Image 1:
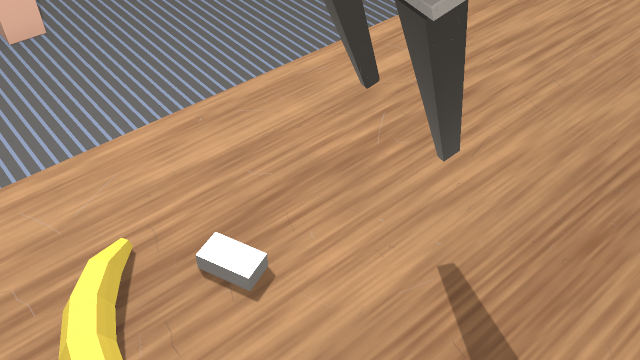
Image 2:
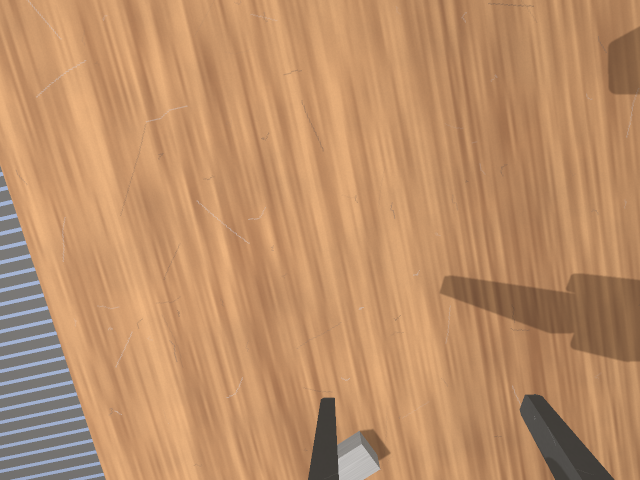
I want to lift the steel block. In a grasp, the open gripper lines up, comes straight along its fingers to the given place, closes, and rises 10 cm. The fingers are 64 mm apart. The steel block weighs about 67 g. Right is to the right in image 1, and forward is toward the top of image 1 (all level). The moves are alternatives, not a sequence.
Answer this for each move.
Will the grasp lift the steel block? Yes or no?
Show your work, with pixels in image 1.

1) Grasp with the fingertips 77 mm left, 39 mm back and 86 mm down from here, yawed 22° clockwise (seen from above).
Open fingertips: (258, 235) and (265, 327)
Their height above the table: 6 mm
Way in: clear.
The fingers overlap it by 8 mm from their tips.
They meet a corner or a slope.
That's too steep for friction to hold.
Answer: No

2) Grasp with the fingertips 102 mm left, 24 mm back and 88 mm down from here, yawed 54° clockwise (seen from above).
Open fingertips: (189, 300) and (247, 222)
Their height above the table: 4 mm
Way in: clear.
The fingers overlap it by 10 mm from their tips.
Width at the pads: 19 mm
Once gripped, the pads press on it head-on.
Weight: about 67 g
Center of mass: (232, 260)
The pads can hold that.
Answer: Yes
